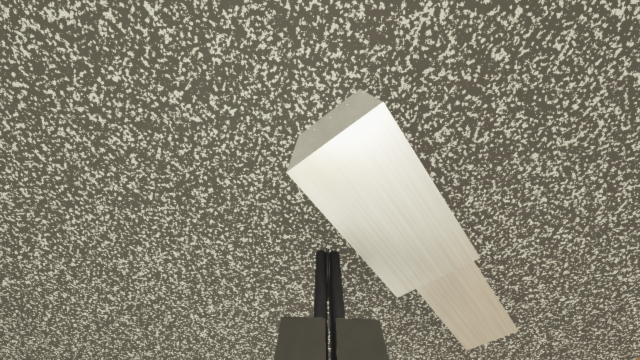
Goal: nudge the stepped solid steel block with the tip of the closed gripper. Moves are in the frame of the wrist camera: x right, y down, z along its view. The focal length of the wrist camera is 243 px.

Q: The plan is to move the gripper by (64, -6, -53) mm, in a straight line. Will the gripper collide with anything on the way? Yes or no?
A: Yes
